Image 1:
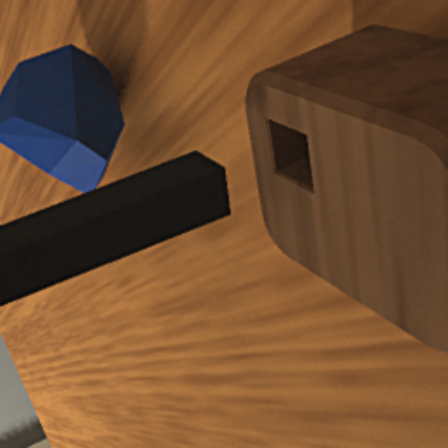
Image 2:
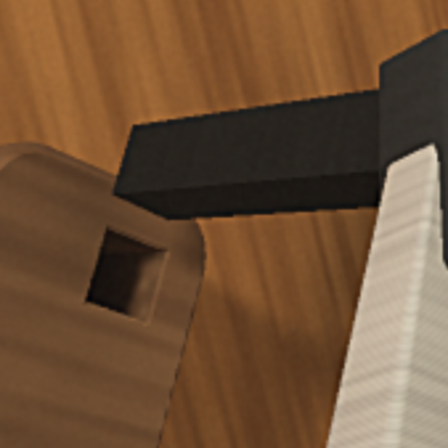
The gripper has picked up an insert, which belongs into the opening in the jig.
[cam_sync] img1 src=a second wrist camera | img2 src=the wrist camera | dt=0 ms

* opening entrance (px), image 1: [289, 154]
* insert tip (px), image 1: [213, 181]
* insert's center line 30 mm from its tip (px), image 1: [31, 253]
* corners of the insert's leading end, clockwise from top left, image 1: [196, 150], [225, 167], [231, 214], [202, 195]
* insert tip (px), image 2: [150, 173]
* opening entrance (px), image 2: [128, 275]
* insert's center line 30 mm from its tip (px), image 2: [351, 152]
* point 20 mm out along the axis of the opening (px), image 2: [242, 274]
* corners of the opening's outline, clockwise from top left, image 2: [108, 228], [167, 251], [148, 322], [87, 301]
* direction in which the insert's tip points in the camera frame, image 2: [-0.74, 0.09, 0.66]
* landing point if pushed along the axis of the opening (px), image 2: [115, 177]
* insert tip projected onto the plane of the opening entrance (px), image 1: [251, 165]

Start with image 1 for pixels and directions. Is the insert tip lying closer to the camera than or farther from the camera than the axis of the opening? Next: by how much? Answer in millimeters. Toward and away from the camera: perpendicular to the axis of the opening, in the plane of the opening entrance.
farther, 11.1 mm

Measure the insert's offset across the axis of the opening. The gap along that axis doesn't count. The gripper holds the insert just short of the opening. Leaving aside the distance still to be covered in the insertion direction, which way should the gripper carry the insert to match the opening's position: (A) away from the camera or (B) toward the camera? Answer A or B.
B

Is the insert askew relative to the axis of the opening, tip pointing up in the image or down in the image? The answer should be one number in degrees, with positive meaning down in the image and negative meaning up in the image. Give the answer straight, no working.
+2

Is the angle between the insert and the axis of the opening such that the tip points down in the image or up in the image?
down
